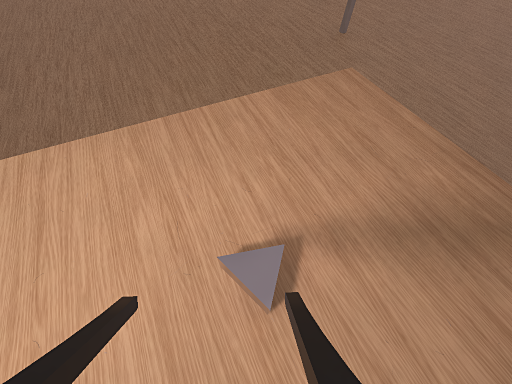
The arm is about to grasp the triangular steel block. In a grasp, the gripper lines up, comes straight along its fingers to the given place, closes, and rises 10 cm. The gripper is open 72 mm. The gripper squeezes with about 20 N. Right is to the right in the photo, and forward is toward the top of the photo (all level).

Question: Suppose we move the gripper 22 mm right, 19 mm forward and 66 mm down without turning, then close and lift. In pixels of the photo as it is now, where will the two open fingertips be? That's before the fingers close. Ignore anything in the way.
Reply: (208, 287) and (300, 285)

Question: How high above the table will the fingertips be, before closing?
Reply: 37 mm

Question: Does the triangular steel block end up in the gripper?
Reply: No.

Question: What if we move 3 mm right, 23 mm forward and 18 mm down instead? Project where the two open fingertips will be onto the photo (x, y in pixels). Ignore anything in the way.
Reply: (165, 264) and (282, 261)

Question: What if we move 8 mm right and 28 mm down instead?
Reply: (171, 309) and (291, 305)

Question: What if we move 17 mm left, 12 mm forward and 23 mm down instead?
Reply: (131, 284) and (251, 281)

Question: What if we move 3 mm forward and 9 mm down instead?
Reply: (146, 298) and (282, 294)

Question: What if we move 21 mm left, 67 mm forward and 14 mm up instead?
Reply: (126, 174) and (245, 173)

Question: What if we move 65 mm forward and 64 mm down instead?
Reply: (189, 231) and (270, 229)

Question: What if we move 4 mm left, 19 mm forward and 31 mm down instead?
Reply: (160, 276) and (270, 273)
